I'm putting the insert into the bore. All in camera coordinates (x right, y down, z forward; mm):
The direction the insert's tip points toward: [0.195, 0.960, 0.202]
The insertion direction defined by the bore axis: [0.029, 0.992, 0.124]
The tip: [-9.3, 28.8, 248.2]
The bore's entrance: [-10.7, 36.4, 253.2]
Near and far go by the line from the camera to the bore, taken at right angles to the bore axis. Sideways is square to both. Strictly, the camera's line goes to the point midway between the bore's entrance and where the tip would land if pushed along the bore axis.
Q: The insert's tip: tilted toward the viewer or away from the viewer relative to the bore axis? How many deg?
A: Away, 4°
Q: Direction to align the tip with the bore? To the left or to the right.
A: Left
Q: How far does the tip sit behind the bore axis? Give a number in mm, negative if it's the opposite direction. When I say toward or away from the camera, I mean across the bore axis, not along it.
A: -4.1
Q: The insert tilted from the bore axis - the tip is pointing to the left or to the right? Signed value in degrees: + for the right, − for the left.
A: 10
